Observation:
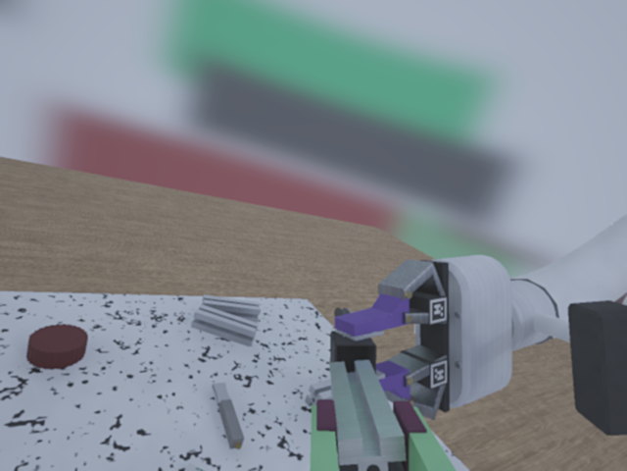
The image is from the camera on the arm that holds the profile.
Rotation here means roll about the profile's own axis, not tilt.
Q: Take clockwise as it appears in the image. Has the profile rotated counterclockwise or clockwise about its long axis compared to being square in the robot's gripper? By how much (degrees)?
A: Counterclockwise, 5 deg

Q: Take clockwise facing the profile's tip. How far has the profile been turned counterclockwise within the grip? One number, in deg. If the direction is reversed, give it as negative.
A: -5

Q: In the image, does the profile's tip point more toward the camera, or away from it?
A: Away
